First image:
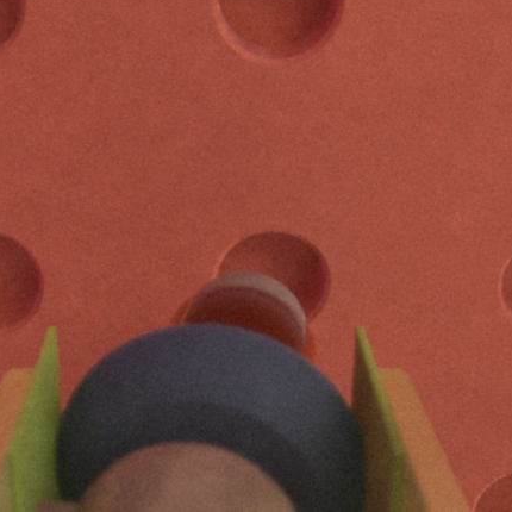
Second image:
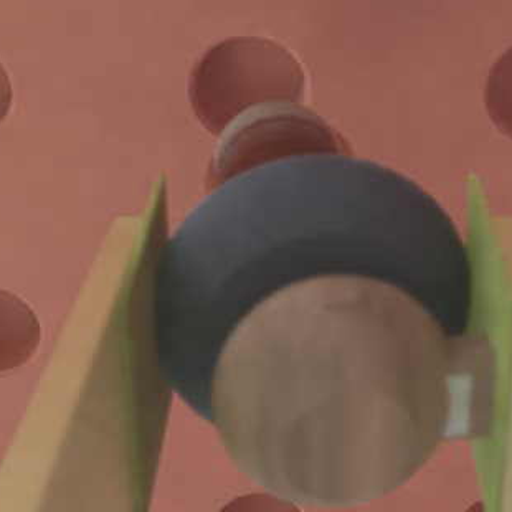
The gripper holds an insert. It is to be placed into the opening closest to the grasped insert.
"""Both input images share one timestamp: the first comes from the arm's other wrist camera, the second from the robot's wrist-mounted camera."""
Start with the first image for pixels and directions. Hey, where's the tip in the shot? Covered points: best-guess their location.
x=247, y=323
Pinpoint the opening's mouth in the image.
x=271, y=284
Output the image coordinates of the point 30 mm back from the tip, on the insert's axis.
x=211, y=462
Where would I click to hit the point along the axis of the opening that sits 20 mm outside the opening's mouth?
x=281, y=353
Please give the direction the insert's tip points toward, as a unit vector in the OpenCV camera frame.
[0.16, -0.33, 0.93]
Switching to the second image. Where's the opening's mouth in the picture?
x=249, y=90
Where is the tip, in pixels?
x=275, y=153
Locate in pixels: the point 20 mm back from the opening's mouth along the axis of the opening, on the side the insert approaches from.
x=238, y=155
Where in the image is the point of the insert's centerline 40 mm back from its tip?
x=328, y=364
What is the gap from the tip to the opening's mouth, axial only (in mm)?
16 mm
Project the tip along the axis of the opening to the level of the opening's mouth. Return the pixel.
x=279, y=103
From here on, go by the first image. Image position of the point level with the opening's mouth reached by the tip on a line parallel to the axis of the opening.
x=242, y=271
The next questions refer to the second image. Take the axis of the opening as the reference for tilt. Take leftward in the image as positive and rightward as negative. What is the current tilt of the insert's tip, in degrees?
9°
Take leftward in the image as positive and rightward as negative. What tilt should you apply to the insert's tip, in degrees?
-9°
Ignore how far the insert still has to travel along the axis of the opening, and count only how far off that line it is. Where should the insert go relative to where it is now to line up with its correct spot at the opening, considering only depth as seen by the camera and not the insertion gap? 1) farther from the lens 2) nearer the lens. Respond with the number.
2
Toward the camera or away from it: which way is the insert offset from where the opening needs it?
Away
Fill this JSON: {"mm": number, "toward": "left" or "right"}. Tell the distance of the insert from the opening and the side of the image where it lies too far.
{"mm": 4, "toward": "right"}
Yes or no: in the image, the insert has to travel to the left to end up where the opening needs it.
Yes
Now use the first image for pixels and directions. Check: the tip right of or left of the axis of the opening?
left
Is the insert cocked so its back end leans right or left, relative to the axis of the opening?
left
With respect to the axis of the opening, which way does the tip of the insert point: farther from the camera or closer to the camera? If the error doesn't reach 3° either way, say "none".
none
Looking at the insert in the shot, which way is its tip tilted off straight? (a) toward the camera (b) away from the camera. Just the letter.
b
